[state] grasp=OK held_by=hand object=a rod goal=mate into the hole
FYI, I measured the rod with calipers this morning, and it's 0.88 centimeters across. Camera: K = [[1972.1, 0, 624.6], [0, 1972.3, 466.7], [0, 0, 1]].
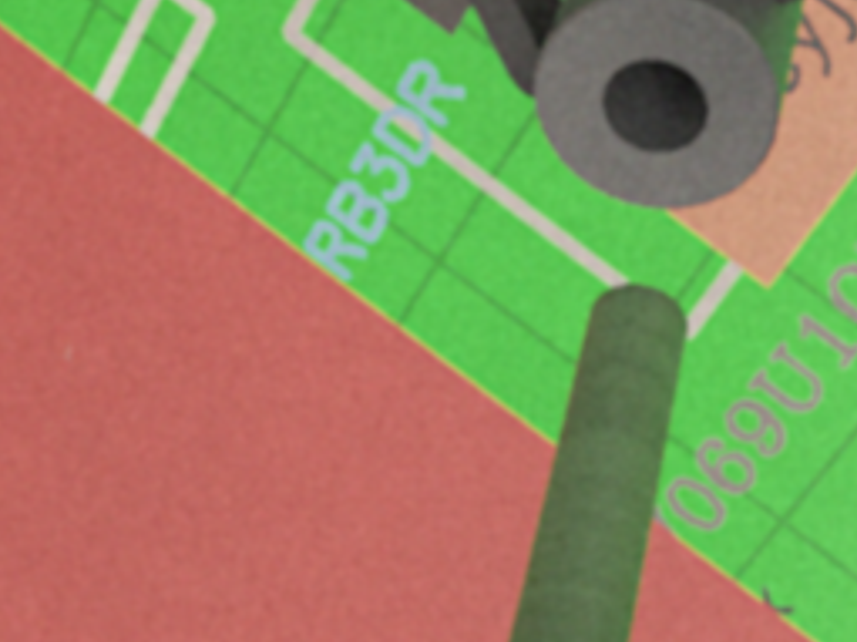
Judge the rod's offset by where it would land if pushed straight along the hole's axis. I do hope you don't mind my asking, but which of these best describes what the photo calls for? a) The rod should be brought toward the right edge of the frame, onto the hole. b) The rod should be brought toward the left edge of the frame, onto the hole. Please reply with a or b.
b
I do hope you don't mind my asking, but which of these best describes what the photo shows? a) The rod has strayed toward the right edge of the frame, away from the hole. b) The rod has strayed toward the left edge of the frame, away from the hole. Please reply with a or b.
a
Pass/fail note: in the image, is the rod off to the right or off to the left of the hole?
Off to the right
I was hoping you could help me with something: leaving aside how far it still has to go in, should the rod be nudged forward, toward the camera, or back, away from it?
forward
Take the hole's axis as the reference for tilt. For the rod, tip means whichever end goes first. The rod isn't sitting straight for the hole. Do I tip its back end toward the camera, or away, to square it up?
Toward
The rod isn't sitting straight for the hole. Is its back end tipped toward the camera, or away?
Away
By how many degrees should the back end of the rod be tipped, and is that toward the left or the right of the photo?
2°, toward the left.
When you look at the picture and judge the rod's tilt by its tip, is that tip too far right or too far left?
The tip is too far left.
